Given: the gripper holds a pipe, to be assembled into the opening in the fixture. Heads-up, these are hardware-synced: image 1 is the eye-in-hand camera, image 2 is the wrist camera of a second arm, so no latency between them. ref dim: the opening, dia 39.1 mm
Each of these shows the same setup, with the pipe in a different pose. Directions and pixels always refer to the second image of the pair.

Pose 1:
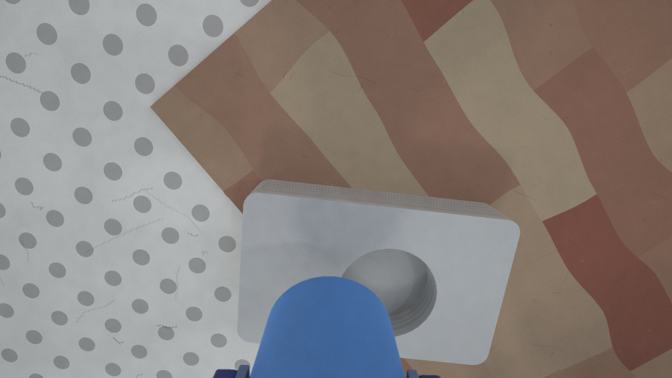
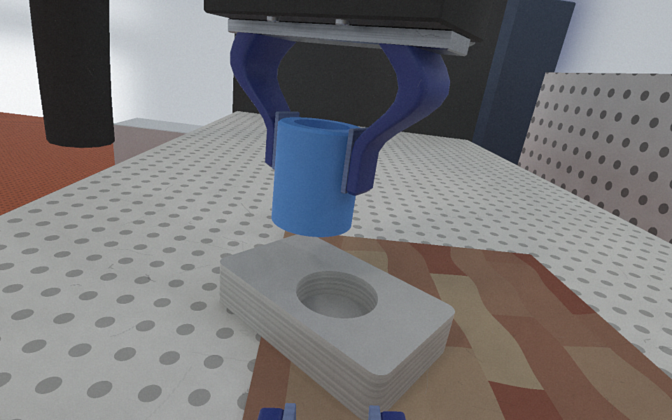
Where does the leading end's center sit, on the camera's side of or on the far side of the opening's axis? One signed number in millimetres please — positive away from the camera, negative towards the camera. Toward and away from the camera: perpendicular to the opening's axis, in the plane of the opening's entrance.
15.8

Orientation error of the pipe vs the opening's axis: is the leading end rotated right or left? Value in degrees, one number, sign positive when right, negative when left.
0

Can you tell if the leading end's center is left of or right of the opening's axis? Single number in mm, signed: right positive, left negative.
-16.4

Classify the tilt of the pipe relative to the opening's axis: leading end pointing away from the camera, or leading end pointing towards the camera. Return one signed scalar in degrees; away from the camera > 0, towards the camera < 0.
0

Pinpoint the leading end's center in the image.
(311, 219)

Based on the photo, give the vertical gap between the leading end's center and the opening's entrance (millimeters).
28.6 mm

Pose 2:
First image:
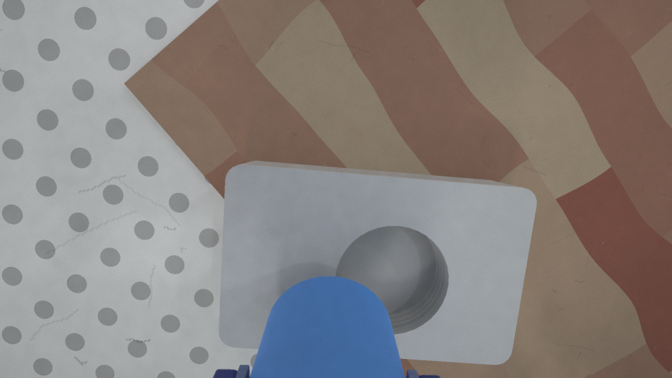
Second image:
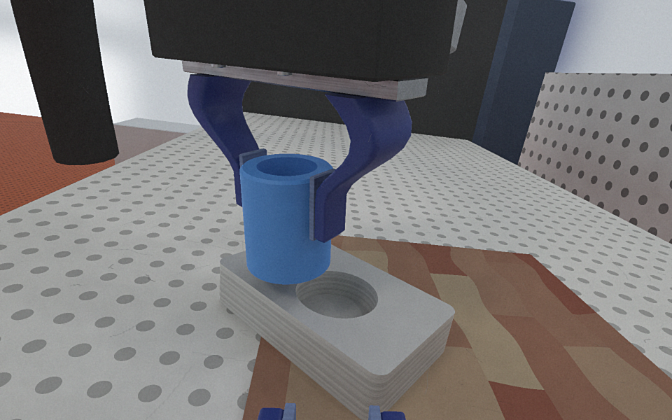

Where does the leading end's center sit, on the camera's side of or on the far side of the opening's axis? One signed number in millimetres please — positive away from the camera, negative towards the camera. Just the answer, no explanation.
3.9

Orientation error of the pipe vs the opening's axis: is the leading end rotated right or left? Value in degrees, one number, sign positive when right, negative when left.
5

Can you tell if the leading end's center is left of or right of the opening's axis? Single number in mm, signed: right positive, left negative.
-24.3

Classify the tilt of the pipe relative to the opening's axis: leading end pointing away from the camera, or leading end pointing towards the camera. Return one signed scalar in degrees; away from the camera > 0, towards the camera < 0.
4

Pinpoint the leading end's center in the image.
(289, 259)

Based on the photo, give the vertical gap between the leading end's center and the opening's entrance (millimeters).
12.3 mm

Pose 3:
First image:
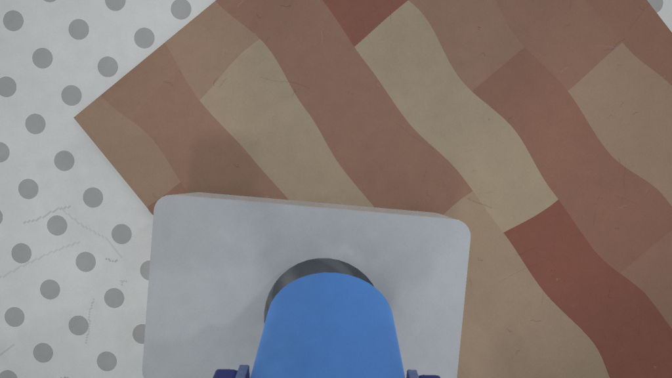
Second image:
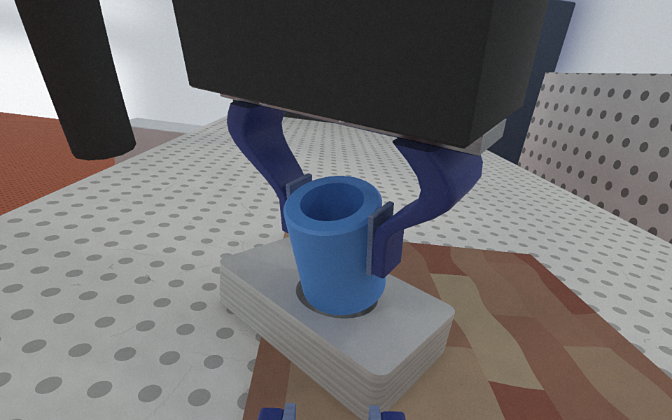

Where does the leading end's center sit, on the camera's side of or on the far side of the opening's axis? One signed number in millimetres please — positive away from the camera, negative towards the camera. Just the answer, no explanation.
-0.6

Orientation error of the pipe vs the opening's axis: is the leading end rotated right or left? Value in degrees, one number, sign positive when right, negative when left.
12

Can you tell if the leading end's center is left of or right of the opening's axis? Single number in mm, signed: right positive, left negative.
2.3

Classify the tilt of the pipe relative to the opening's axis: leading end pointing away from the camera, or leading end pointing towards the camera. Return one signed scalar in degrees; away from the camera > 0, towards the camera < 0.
18

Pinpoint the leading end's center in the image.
(343, 280)

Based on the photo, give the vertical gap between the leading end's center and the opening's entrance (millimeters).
7.2 mm

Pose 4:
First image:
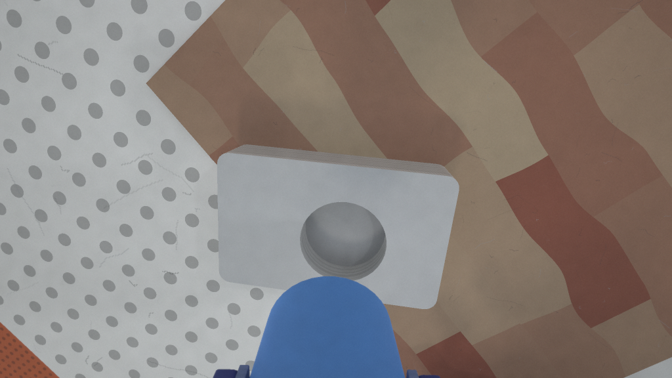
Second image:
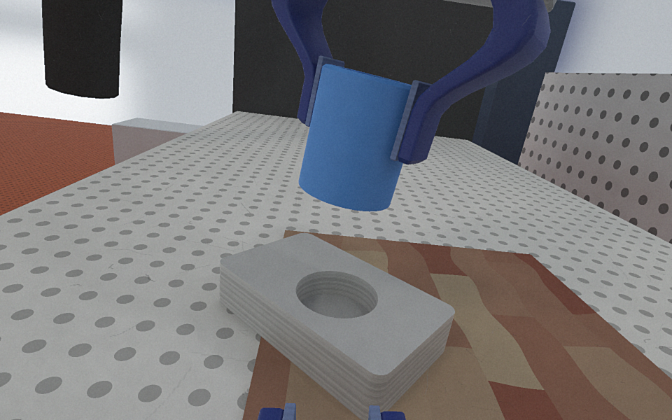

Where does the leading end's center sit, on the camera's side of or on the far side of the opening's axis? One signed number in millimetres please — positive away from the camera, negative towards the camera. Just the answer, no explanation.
-4.9

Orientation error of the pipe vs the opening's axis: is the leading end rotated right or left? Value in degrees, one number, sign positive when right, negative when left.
-6

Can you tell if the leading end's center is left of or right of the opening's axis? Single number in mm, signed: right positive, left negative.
-3.0

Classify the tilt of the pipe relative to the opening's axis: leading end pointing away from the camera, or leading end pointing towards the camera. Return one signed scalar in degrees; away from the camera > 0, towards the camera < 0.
1

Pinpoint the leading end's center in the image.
(344, 191)

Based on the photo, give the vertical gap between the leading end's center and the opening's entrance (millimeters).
51.7 mm

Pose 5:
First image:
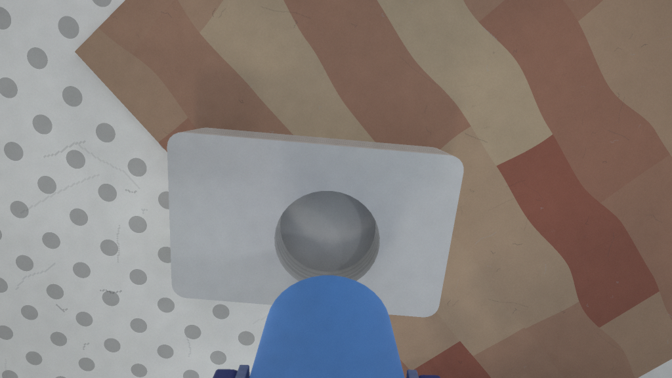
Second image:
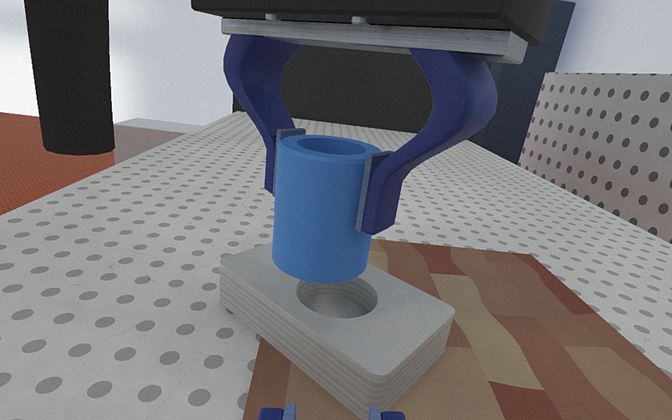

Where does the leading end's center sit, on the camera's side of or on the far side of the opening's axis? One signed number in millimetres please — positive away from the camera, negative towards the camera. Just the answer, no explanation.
-16.0

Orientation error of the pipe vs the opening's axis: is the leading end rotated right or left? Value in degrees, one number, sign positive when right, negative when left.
1

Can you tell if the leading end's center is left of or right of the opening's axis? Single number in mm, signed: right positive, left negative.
-9.6

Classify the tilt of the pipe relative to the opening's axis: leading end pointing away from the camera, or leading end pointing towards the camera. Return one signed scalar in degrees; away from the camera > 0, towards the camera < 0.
2

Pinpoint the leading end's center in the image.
(319, 256)

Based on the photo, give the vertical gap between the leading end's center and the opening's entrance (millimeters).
26.1 mm
